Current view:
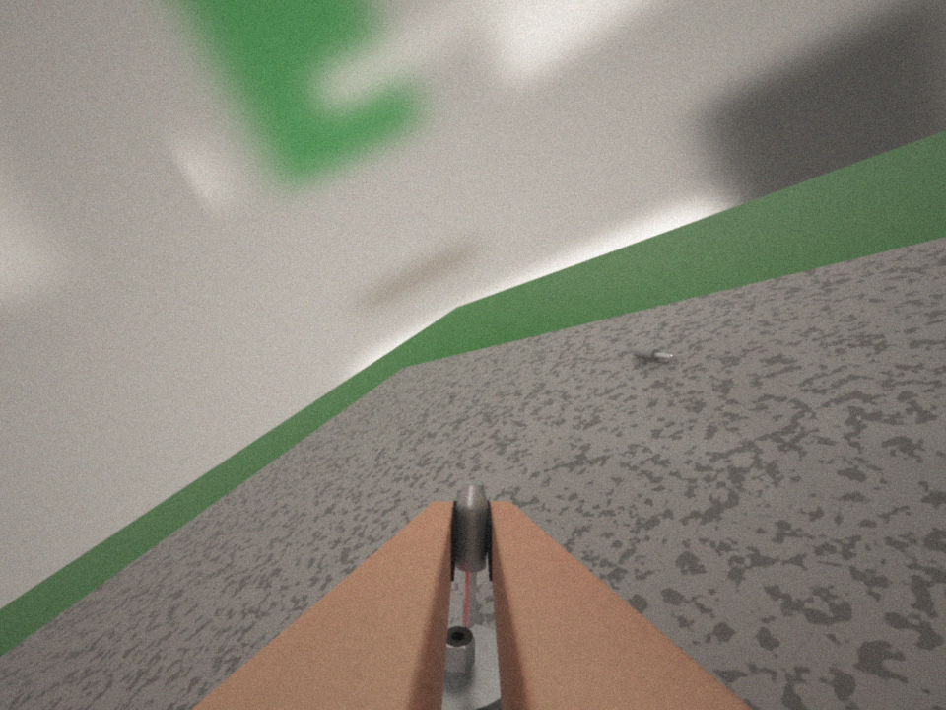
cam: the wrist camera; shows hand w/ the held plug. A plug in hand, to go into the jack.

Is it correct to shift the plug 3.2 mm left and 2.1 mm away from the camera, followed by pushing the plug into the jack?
No. Swing the plug's tail end 2 degrees left and 3 degrees towards the camera, pivoting on its tip. Then make that move, and push it straight in.

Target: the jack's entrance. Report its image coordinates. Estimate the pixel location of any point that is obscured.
(458, 636)

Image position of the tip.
(468, 625)

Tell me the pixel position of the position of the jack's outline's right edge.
(465, 636)

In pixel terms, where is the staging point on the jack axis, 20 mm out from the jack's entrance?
(457, 572)

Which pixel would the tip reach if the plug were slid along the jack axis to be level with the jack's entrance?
(468, 640)

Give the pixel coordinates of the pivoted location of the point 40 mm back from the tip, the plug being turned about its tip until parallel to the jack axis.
(468, 494)
